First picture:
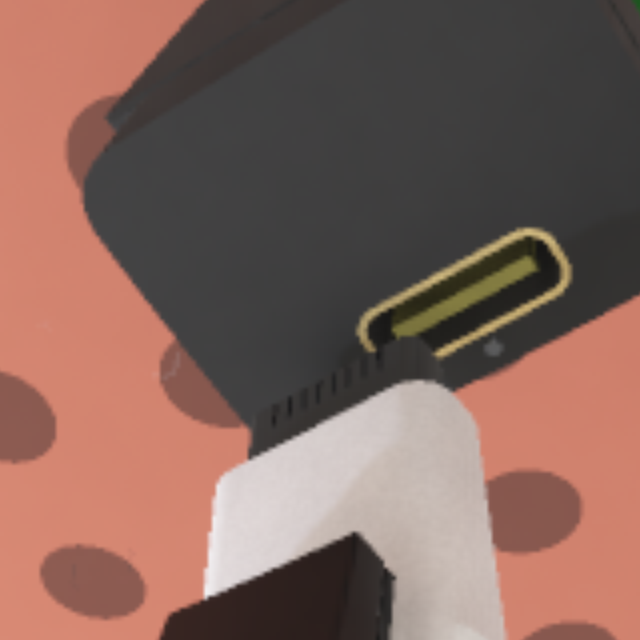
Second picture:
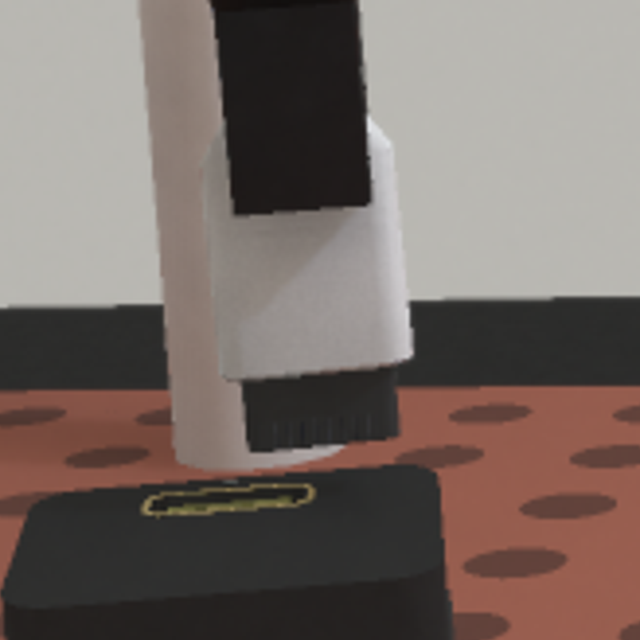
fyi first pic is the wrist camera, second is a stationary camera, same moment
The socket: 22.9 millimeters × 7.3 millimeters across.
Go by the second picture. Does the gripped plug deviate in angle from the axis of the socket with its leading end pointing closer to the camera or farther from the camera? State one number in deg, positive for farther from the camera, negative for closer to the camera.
-8
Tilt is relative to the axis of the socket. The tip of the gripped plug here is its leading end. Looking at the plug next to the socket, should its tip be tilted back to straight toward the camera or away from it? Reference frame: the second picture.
Its tip should be tilted back away from the camera.
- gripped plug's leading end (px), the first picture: x=344, y=394
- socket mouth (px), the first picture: x=463, y=303
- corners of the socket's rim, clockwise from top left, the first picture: x=357, y=324, x=536, y=228, x=570, y=279, x=393, y=373
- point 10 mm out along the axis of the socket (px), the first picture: x=461, y=349
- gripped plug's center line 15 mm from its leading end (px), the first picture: x=344, y=489
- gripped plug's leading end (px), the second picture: x=324, y=442
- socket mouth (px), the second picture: x=228, y=499
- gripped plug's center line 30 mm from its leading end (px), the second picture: x=304, y=236
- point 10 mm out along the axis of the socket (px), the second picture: x=223, y=434
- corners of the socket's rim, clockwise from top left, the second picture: x=151, y=497, x=308, y=484, x=307, y=502, x=147, y=515
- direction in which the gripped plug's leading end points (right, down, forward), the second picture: [0.10, 0.99, 0.04]
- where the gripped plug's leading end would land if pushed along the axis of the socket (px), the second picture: x=328, y=492
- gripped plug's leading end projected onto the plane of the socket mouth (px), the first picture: x=351, y=358
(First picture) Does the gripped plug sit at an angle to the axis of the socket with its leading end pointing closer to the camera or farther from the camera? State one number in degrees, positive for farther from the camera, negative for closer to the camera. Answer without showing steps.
-5
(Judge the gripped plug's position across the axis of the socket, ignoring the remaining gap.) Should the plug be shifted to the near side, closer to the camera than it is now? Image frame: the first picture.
Yes
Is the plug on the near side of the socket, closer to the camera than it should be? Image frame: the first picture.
No
